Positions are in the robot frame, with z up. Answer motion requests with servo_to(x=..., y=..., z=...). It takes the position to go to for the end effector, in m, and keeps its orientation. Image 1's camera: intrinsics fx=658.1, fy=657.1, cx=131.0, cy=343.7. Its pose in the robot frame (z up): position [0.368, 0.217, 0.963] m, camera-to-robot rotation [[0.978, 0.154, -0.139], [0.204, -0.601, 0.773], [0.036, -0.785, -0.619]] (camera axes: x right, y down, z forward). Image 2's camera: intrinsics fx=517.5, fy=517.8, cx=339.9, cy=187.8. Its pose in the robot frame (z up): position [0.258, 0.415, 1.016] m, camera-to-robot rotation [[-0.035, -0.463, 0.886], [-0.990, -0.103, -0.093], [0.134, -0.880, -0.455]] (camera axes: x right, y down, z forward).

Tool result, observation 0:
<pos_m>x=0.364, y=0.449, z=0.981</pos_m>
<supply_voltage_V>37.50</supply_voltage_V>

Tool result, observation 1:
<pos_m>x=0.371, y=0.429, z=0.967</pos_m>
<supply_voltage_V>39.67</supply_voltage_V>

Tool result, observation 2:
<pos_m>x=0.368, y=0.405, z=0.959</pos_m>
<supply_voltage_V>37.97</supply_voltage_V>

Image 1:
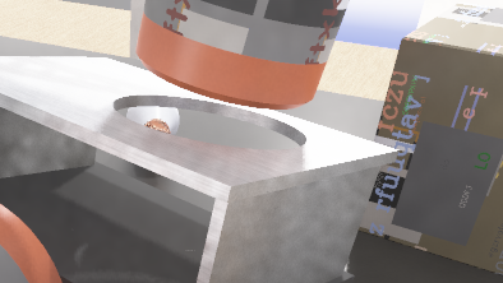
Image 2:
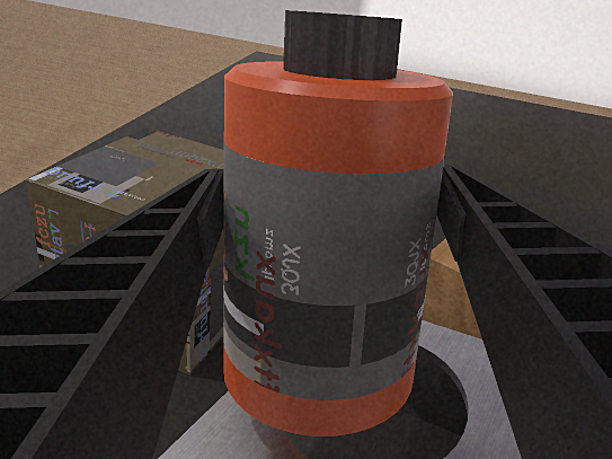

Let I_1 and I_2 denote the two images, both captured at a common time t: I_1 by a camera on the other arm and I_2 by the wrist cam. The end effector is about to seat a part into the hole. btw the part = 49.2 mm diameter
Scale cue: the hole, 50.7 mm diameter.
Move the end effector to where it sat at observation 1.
servo_to(x=0.371, y=0.429, z=0.967)
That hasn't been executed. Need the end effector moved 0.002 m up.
servo_to(x=0.368, y=0.405, z=0.961)
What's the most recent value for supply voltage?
37.97 V
